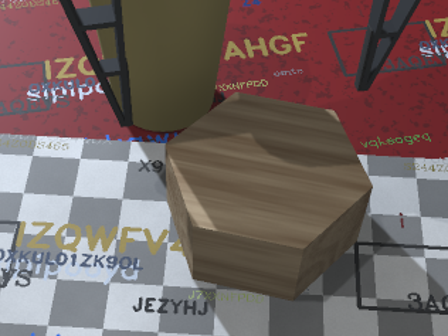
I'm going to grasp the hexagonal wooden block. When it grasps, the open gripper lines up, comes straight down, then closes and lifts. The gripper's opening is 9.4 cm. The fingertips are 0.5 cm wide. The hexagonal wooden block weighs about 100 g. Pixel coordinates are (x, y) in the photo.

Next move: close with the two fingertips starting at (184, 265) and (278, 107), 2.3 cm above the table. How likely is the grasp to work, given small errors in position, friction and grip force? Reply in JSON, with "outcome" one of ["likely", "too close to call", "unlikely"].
{"outcome": "too close to call"}
